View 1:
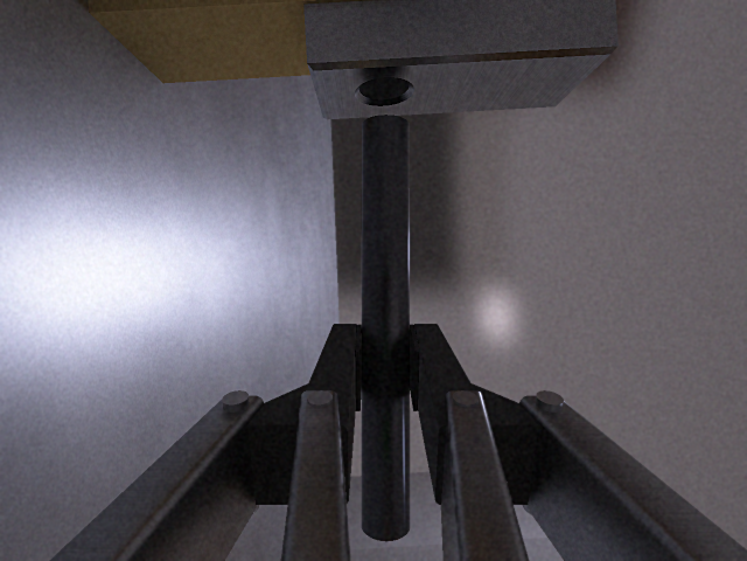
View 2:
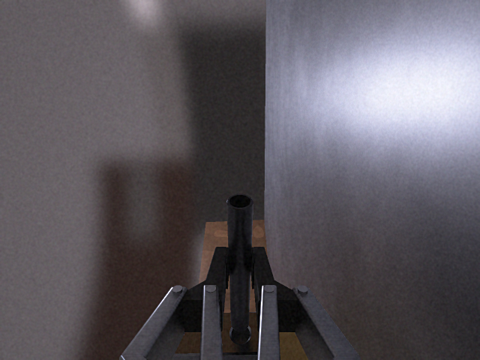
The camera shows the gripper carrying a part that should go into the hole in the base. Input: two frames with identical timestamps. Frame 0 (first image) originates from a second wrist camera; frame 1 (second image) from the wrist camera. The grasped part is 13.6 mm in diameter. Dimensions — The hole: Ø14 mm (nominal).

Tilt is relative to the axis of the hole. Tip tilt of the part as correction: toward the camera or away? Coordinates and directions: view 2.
As correction, the tip should be tilted 2° toward the camera.

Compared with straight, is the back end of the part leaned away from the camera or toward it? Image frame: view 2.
Toward the camera

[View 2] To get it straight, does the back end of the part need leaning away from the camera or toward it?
Away from the camera

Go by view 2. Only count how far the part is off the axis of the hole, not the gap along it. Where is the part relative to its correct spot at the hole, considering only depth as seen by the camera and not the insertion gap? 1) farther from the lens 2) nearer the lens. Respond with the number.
1

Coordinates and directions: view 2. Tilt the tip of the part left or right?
Right

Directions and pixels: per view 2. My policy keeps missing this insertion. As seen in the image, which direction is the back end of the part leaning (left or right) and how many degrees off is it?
Right, 3 degrees
